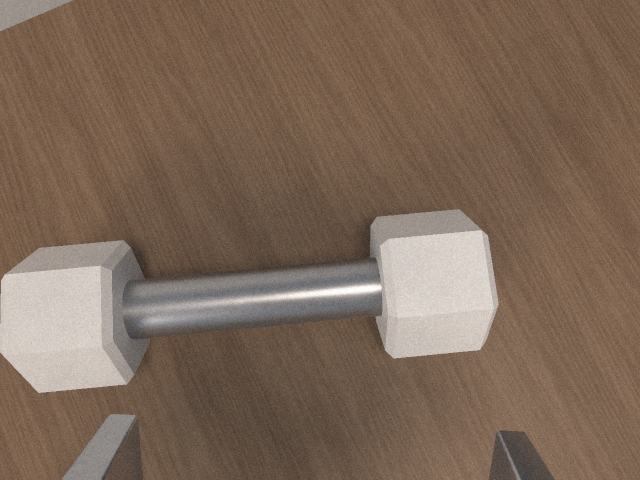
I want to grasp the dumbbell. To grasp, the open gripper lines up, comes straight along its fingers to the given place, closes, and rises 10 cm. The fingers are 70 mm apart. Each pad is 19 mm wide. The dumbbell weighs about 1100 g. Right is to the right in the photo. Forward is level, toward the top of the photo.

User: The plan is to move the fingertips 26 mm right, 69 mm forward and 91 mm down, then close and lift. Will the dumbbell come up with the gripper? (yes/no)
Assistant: no
